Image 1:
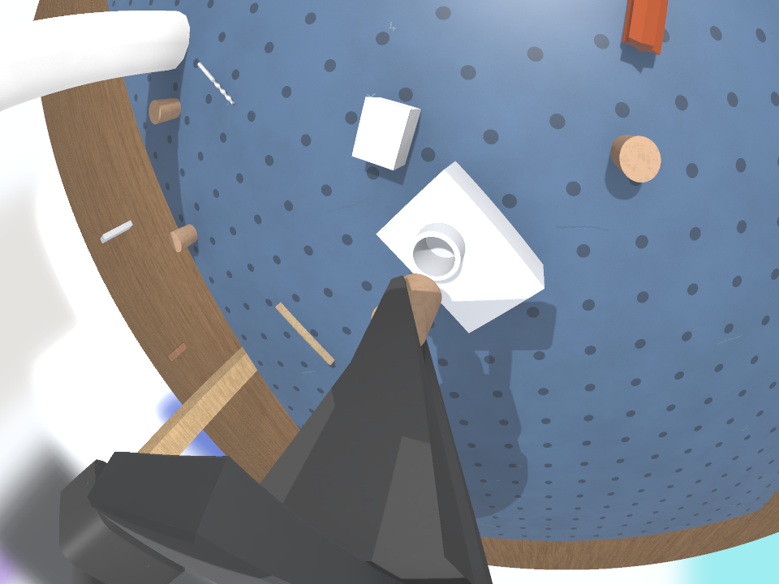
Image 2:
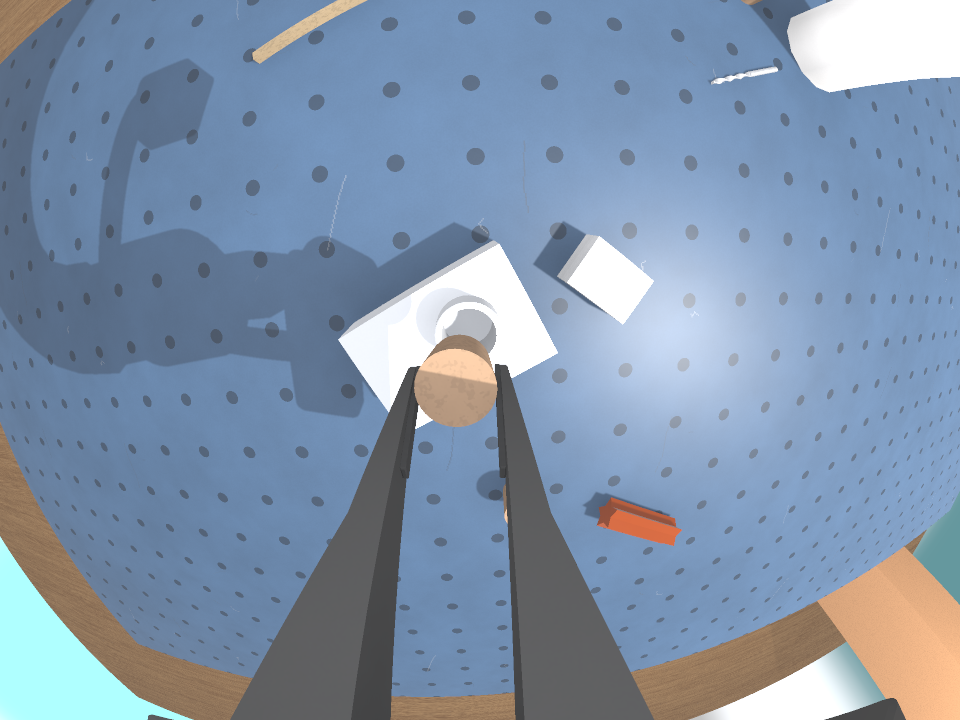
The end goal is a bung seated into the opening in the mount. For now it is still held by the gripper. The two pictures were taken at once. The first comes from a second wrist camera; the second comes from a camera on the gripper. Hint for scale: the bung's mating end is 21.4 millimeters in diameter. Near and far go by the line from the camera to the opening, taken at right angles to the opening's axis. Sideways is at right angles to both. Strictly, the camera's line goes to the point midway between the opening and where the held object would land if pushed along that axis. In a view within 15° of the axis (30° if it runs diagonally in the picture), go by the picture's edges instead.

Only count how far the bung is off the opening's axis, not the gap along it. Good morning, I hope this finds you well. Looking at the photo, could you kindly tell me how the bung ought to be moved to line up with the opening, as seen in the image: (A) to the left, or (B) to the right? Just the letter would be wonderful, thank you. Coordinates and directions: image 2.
B
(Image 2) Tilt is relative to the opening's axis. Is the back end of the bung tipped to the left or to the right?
left
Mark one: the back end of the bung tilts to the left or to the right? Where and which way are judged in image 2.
left
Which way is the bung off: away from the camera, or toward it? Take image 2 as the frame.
away
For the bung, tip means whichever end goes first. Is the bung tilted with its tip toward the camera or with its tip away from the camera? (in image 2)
It's tilted 4° with its tip away from the camera.
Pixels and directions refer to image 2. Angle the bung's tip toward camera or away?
toward
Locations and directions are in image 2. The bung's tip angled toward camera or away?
away
